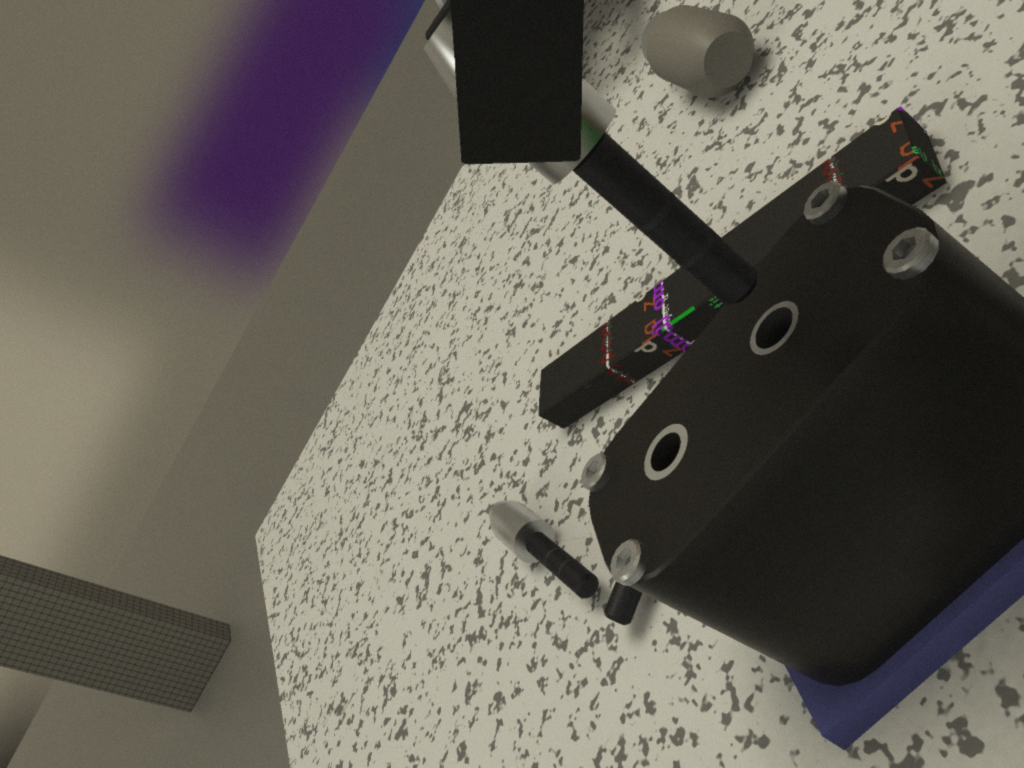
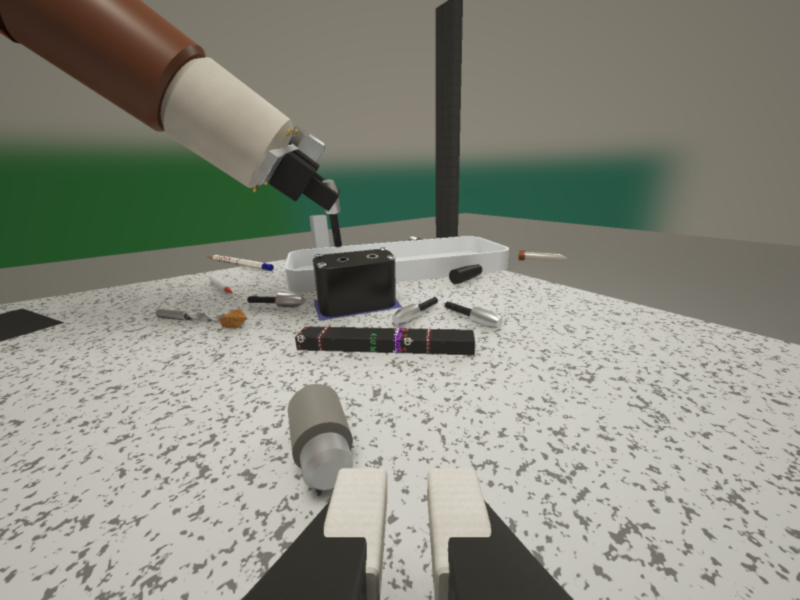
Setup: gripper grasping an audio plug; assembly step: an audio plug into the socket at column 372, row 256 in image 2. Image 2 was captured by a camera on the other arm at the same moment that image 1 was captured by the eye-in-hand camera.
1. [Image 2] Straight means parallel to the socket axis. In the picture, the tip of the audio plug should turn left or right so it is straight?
left
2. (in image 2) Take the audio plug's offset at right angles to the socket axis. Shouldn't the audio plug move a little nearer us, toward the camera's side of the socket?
No
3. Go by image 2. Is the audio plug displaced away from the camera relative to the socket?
No
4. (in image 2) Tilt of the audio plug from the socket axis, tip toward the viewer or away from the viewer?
Away
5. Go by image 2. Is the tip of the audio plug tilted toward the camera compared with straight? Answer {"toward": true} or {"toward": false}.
{"toward": false}
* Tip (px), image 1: [744, 290]
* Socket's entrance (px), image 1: [665, 451]
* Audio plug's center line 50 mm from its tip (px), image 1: [462, 38]
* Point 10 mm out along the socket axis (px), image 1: [617, 423]
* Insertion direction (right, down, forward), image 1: [0.81, 0.47, 0.35]
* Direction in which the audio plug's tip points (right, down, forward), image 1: [0.76, 0.59, 0.26]
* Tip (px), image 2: [338, 246]
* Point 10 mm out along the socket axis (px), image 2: [372, 245]
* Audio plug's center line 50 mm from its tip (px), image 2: [328, 185]
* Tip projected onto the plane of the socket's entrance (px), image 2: [339, 258]
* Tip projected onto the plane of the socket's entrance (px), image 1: [795, 327]
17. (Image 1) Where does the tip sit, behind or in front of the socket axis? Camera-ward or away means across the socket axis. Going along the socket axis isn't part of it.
In front
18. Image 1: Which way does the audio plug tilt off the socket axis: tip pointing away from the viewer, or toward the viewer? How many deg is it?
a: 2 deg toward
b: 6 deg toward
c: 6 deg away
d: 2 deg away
b
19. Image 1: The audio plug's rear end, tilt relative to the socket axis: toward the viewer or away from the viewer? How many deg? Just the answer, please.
Away, 6 deg
